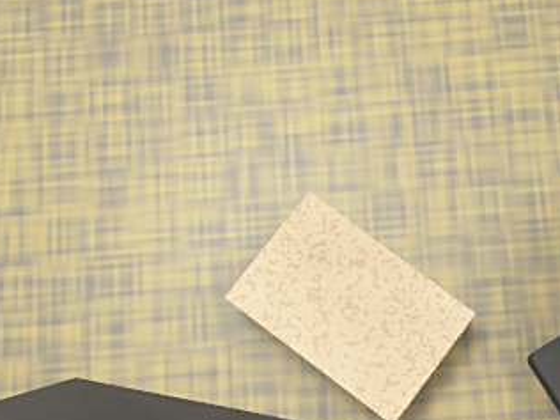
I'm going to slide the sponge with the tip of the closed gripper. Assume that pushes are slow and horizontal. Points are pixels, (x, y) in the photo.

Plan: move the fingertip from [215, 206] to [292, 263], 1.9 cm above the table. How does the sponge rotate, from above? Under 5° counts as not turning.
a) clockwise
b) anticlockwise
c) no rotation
c
